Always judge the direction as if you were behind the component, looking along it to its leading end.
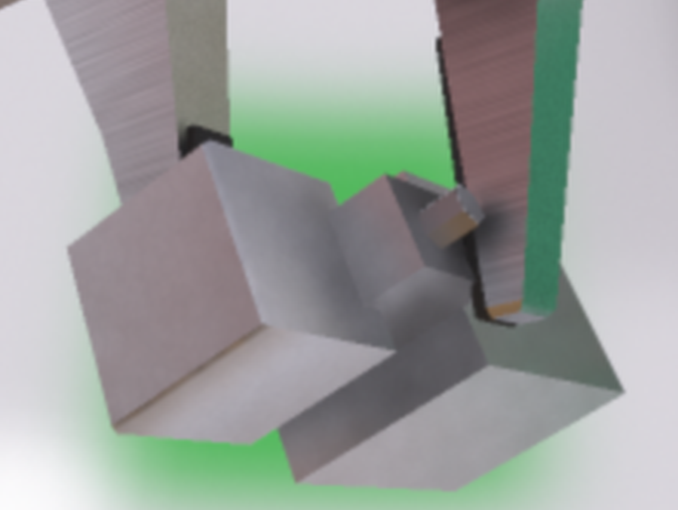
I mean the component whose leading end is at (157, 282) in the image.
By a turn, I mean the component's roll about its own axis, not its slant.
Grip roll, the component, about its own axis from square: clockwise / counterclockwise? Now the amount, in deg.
Clockwise, 18 degrees

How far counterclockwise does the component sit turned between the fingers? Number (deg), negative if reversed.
-18
